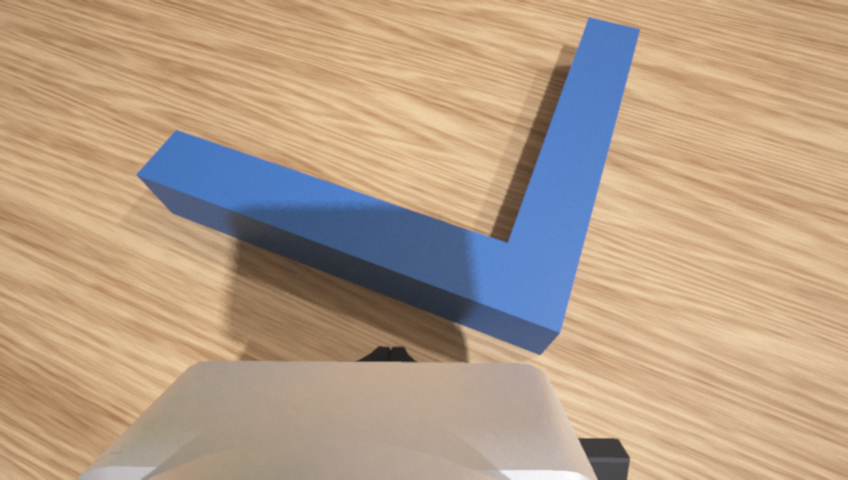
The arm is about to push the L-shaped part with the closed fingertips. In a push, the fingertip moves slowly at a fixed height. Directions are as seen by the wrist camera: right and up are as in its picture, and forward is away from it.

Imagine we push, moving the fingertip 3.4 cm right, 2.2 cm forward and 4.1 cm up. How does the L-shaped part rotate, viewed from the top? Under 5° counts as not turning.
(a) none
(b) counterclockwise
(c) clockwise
b

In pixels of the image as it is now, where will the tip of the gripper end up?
[498, 218]

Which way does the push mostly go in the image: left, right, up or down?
up

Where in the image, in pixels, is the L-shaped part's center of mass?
[457, 191]

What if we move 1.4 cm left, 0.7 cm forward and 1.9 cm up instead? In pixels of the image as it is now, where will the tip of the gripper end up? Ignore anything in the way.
[347, 289]

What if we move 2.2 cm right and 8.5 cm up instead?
[467, 59]

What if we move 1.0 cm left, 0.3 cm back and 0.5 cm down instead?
[354, 378]

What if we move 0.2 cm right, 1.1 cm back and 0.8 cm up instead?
[396, 338]
